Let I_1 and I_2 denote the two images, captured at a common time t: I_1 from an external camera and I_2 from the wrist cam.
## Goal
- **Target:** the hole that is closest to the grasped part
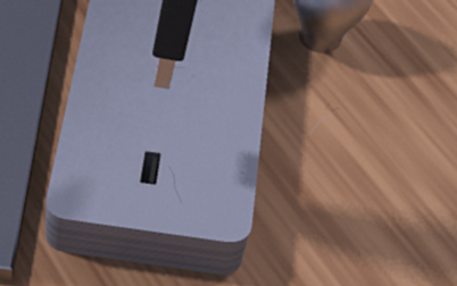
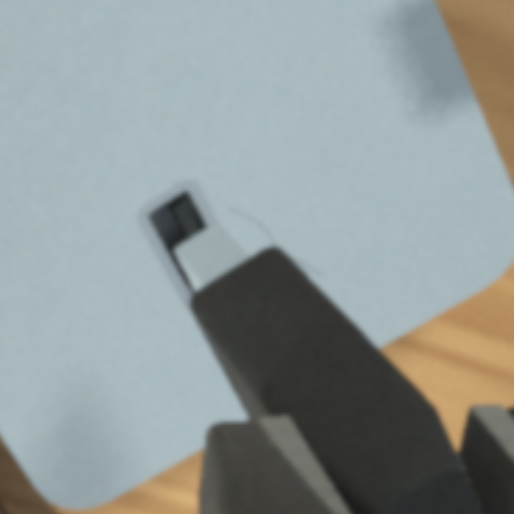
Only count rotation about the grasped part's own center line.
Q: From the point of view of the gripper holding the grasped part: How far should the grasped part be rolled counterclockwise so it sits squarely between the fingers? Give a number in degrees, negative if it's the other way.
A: -31.1
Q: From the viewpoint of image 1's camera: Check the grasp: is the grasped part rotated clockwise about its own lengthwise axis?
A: no
